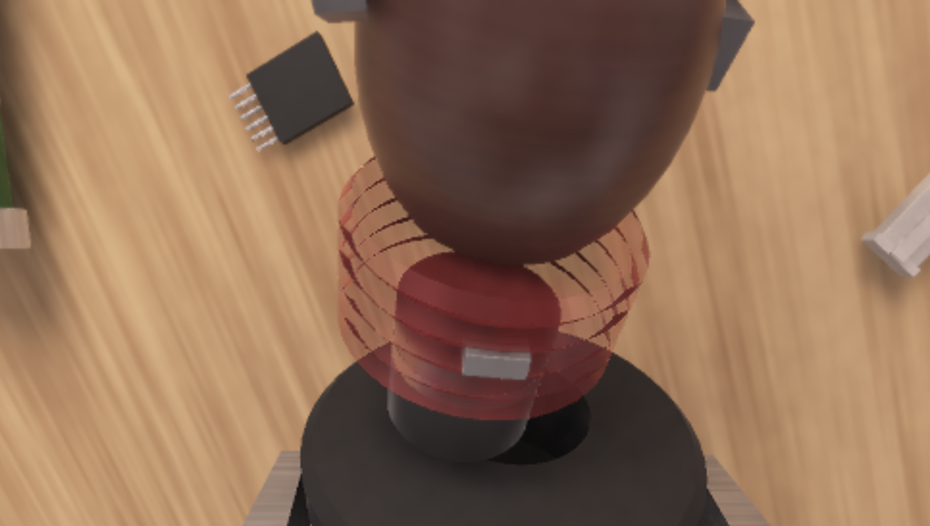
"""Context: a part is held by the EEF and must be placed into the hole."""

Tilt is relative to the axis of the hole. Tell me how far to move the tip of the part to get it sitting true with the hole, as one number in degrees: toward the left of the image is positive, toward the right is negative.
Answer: -6°
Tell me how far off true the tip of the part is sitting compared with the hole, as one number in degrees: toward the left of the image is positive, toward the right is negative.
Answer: 6°
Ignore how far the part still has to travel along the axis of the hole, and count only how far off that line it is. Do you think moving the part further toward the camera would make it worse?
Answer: Yes
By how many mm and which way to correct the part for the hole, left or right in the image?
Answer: 8.9 mm right
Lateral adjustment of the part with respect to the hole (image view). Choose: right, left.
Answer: Right
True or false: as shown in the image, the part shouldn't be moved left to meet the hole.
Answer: True
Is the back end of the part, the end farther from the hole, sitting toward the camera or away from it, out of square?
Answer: Toward the camera
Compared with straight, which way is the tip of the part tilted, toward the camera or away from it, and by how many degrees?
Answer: Away from the camera, 5°
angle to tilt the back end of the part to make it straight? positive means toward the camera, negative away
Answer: -5°
